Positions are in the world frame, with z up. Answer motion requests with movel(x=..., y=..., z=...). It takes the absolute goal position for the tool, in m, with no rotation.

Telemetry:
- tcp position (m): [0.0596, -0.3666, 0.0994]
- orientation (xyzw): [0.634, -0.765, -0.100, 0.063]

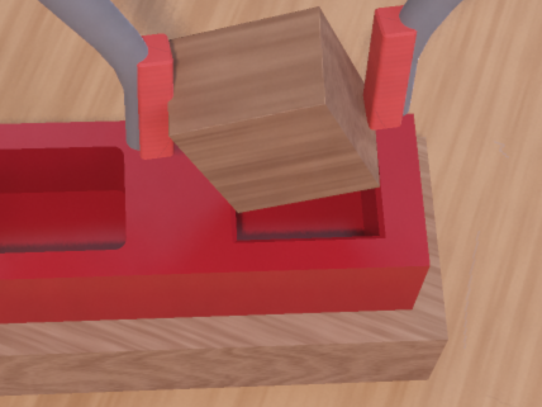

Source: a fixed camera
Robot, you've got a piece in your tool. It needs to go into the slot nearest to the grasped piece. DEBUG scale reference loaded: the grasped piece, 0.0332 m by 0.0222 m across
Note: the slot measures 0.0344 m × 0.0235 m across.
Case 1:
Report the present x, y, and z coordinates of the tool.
[0.0596, -0.3666, 0.0994]
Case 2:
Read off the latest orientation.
[0.634, -0.765, -0.100, 0.063]
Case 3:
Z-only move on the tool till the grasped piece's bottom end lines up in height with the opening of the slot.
movel(x=0.0596, y=-0.3666, z=0.0746)
